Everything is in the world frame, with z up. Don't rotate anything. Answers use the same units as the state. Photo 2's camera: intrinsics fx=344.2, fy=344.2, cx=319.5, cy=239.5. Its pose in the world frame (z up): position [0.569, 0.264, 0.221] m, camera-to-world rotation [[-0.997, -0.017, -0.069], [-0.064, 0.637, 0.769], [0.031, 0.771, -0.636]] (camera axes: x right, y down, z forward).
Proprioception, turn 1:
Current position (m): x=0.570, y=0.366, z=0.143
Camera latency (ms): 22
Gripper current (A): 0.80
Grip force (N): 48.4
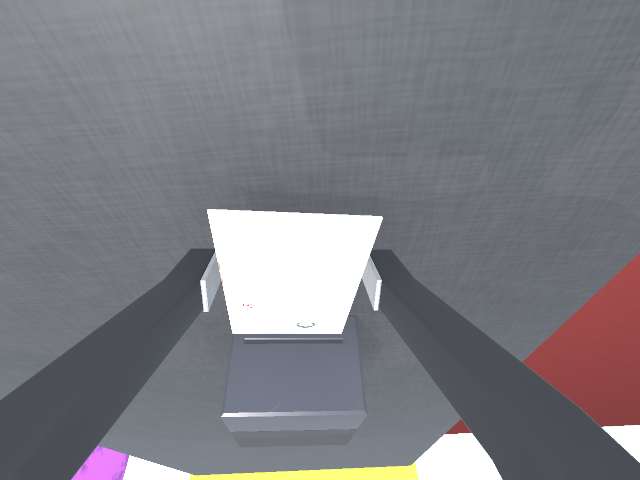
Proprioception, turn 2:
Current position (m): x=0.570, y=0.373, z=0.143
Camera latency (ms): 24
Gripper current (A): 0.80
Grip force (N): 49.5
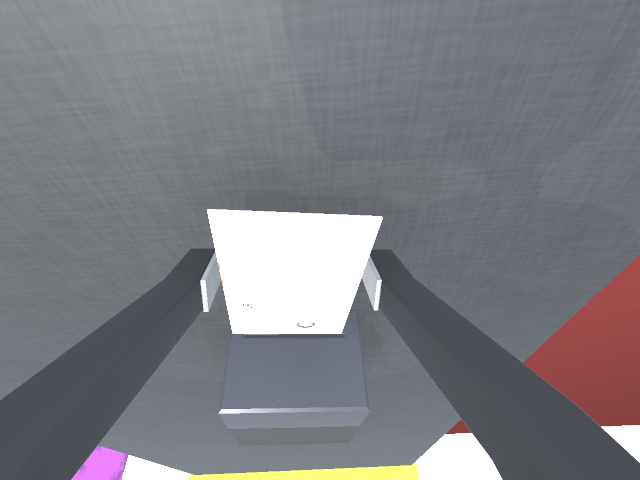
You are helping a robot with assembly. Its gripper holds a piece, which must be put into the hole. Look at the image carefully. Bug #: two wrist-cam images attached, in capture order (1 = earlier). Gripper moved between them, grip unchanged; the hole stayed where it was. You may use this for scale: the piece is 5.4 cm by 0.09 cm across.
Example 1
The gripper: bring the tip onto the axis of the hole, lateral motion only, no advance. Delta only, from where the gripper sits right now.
x=-0.003, y=0.000, z=-0.006

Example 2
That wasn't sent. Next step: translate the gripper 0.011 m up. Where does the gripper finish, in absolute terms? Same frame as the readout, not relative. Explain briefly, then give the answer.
Now at x=0.570, y=0.373, z=0.143
Move by x=0.000, y=0.000, z=0.011
x: 0.570 + 0.000 = 0.570
y: 0.373 + 0.000 = 0.373
z: 0.143 + 0.011 = 0.154
So: x=0.570, y=0.373, z=0.154
